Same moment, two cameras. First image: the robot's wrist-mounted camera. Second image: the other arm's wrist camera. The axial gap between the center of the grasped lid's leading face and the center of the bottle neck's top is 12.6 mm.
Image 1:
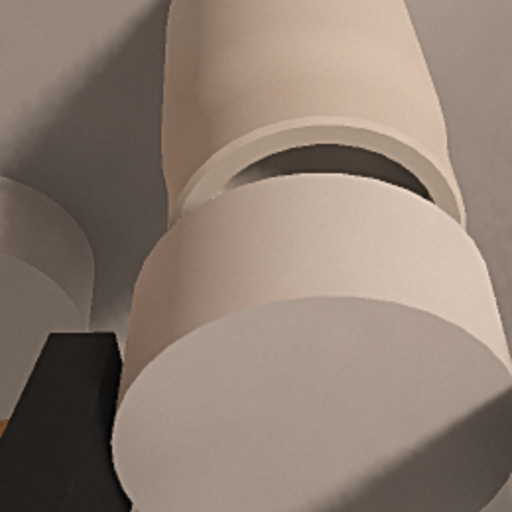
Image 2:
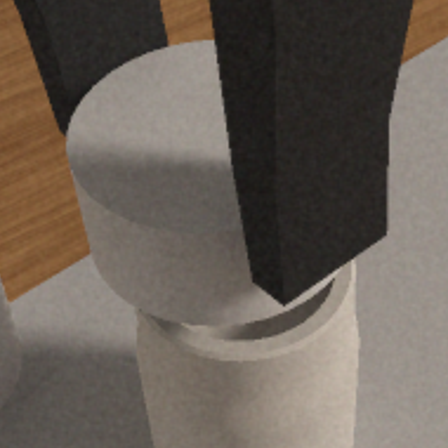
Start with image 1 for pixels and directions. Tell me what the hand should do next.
Tilt the grasped lid's rear end 3° to the right, pivoting on its leading end. Move the grasped lid 2.2 mm to the right and 2.4 mm nearer to the camera. Then guide it straight on.
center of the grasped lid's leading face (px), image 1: (315,318)
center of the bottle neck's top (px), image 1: (320,247)
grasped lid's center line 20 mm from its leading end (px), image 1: (321,427)
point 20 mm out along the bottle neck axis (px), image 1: (334,340)
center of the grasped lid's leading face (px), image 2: (223,223)
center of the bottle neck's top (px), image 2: (243,266)
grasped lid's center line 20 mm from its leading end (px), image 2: (213,144)
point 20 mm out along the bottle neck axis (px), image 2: (238,196)
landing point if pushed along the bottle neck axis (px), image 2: (226,266)
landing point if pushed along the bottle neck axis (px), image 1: (307,261)

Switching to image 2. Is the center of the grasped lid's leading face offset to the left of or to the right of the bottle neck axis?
left

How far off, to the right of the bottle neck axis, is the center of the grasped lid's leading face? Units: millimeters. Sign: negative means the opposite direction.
-3.3
